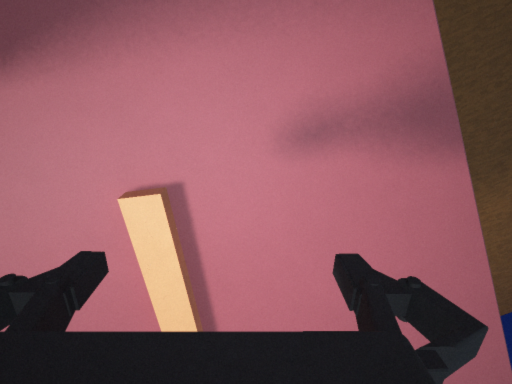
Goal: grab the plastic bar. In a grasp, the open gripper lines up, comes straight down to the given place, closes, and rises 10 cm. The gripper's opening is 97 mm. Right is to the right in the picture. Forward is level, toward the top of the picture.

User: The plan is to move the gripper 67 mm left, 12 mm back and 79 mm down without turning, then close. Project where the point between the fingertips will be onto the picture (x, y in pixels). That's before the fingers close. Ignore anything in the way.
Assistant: (139, 210)

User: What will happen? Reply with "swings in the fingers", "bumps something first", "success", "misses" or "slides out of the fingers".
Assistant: misses

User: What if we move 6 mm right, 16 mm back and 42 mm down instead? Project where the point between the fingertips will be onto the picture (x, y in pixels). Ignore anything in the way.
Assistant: (239, 242)

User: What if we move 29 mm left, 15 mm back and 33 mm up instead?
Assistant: (128, 361)

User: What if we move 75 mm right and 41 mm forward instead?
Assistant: (413, 169)

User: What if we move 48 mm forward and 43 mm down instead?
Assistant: (225, 134)

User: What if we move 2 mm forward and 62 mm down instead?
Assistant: (230, 201)

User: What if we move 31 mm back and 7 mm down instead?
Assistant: (226, 305)

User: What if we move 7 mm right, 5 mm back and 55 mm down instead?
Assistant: (242, 215)
